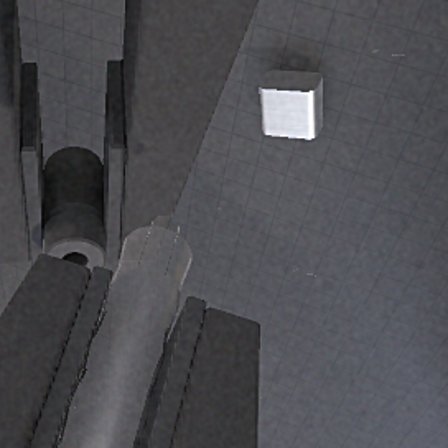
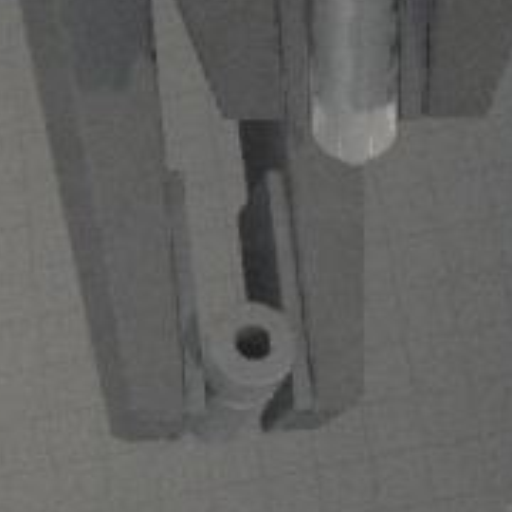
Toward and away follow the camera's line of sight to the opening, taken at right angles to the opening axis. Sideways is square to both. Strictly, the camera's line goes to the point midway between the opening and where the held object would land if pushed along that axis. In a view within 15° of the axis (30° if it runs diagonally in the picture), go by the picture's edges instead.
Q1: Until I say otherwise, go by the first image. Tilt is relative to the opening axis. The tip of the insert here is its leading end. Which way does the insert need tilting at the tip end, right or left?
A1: Left

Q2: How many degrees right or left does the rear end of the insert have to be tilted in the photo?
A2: 15.8° right.

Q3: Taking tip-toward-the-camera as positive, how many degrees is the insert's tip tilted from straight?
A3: -4.2 degrees

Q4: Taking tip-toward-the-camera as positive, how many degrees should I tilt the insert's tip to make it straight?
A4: 4.2 degrees

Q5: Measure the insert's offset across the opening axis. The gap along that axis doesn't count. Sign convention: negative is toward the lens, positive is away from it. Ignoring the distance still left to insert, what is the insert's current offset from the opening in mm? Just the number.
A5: -18.4

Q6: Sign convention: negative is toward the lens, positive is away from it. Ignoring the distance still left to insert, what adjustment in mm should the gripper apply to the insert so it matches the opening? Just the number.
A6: 18.4

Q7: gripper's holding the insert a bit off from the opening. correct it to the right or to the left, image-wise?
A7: to the left
